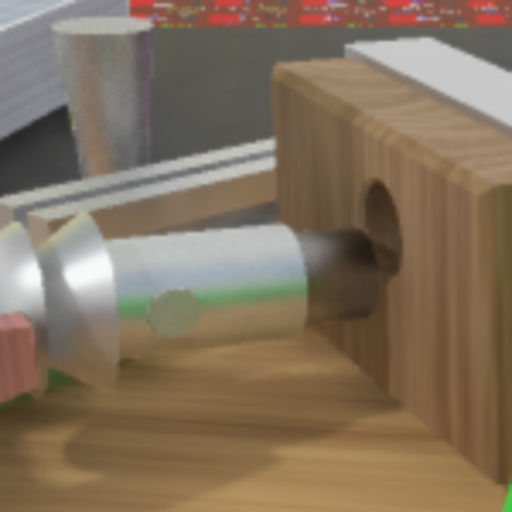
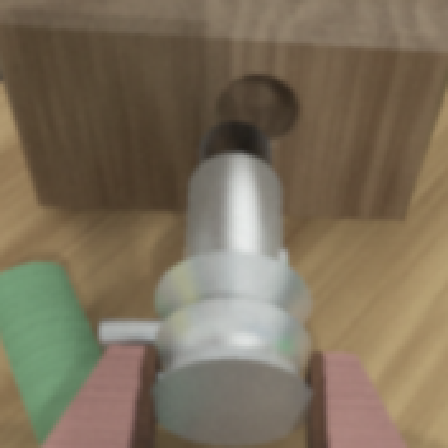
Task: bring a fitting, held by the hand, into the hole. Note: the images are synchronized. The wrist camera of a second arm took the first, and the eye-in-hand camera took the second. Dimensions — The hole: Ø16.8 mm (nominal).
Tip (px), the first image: (361, 272)
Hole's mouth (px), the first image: (379, 230)
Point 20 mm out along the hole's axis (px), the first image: (266, 247)
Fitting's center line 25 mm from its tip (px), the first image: (219, 288)
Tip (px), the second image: (235, 150)
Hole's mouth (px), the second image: (258, 113)
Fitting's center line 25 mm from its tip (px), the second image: (234, 230)
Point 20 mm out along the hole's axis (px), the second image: (260, 179)
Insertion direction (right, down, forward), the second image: [-0.03, -0.86, 0.50]
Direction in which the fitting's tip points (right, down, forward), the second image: [-0.03, -0.84, 0.54]
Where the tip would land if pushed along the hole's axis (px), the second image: (235, 145)
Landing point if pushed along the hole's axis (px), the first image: (370, 270)

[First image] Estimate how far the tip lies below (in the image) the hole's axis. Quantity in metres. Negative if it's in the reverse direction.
0.007

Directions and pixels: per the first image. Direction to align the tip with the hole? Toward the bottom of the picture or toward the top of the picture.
Up

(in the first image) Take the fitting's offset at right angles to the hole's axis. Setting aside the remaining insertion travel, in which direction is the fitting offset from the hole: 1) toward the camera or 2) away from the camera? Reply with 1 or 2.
2

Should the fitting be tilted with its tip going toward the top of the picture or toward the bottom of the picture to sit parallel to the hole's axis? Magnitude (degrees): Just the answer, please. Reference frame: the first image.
2.6° up

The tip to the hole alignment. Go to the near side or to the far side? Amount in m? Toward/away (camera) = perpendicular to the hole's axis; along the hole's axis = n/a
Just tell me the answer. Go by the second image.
0.009 m to the near side

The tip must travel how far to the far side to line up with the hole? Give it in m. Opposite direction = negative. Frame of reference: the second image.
-0.009
